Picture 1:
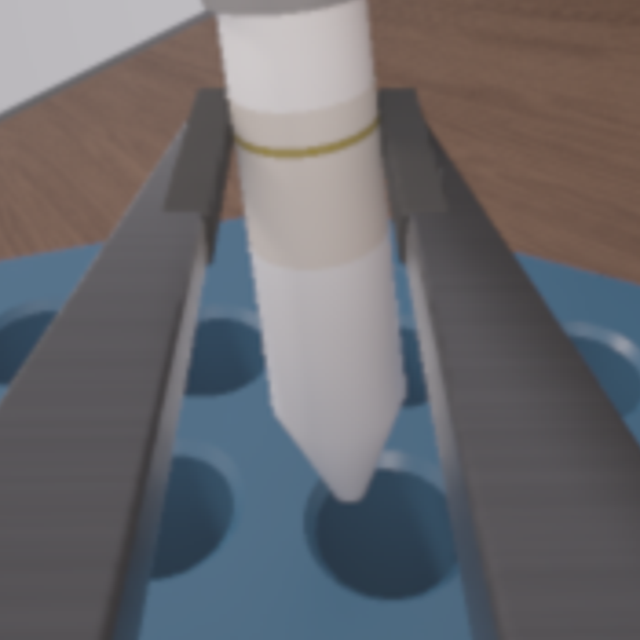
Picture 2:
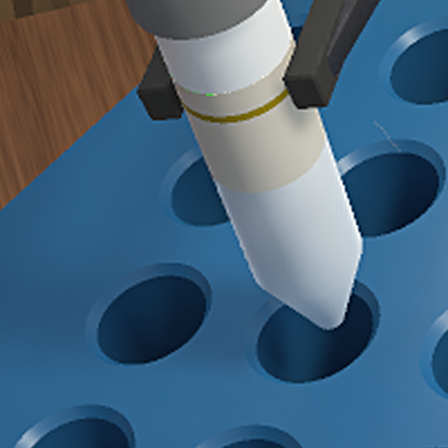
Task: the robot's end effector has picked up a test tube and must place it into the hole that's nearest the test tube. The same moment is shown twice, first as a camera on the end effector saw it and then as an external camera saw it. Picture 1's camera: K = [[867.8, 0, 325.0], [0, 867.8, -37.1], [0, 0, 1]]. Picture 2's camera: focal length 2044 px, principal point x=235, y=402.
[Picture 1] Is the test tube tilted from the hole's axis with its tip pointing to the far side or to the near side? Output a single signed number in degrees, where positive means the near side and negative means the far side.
+1.3

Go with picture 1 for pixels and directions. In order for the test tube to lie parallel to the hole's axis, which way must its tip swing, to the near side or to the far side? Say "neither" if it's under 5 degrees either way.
neither

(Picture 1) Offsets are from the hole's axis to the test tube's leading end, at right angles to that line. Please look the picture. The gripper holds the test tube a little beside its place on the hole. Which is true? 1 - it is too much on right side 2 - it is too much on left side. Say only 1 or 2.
2

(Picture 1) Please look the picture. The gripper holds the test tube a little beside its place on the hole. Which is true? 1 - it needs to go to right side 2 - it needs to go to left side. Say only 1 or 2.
1

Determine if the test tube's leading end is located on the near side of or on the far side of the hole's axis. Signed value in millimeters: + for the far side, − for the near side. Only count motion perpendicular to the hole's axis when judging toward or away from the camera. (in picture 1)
+1.3

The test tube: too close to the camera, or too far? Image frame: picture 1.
Too far

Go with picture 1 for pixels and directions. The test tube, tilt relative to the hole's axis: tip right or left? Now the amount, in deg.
Right, 5.1 degrees

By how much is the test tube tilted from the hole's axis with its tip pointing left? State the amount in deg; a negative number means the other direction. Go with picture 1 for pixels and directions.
-5.1
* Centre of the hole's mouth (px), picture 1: x=388, y=519
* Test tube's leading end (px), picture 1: x=350, y=488
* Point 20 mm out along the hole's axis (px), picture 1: x=388, y=422
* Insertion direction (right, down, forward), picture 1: [0.02, 0.96, 0.26]
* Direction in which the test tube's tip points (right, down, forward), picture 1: [0.11, 0.97, 0.24]
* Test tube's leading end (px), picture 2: x=330, y=318
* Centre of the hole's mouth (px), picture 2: x=311, y=328
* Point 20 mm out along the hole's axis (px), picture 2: x=278, y=262
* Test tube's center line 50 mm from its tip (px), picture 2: x=264, y=144
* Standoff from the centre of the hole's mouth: 5.1 mm
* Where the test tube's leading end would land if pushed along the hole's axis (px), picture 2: x=338, y=335
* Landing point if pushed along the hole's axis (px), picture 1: x=350, y=512
